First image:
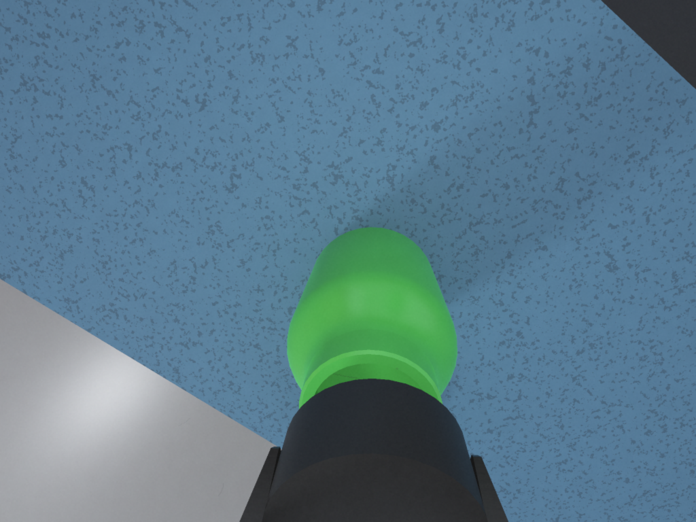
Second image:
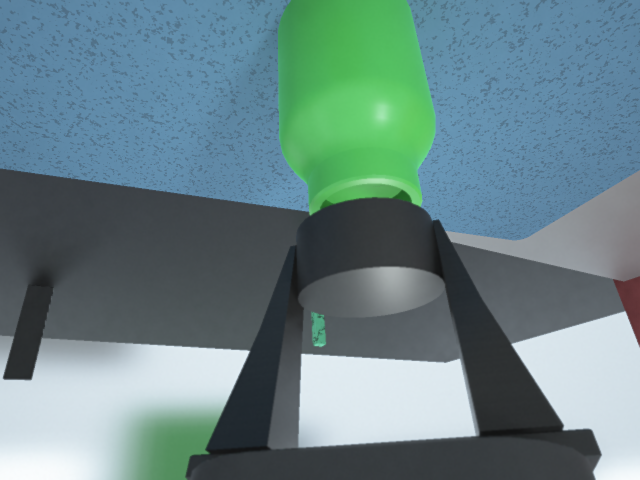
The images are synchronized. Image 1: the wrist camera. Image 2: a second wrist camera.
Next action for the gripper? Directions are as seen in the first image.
Shift the held cap 0.13 cm left and 0.34 cm towards the camera. Then guide it straight on.
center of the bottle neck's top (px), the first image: (370, 414)
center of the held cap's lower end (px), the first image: (374, 454)
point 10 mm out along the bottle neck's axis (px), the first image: (369, 439)
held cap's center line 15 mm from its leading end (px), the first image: (374, 503)
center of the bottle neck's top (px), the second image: (365, 209)
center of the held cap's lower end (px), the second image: (363, 233)
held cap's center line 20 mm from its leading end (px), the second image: (369, 283)
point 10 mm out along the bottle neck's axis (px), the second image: (368, 232)
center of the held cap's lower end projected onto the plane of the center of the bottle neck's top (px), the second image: (360, 206)
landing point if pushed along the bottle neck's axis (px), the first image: (374, 423)
